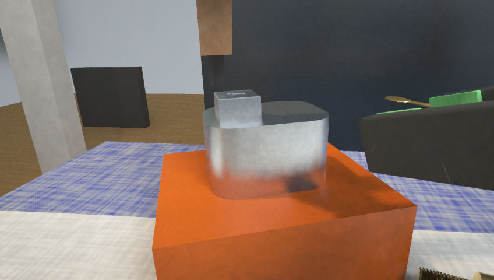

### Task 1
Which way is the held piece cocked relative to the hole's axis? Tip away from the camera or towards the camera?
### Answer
Away
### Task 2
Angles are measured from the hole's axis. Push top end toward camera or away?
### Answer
away
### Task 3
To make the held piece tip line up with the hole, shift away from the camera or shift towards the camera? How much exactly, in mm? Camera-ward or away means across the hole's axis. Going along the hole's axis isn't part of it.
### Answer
Can't tell exactly from this view: somewhere between 12.0 mm towards and 2.0 mm towards. I'd look again from closer, or from another side.
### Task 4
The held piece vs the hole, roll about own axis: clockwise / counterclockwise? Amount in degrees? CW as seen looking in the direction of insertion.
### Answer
Unclear from this view: probably between 26° clockwise and 7° counterclockwise. I'd look again from closer, or from another side.
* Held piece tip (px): (216, 82)
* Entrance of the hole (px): (236, 93)
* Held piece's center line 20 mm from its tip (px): (214, 39)
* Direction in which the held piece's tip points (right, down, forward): [-0.03, 0.73, 0.68]
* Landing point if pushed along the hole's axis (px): (217, 92)
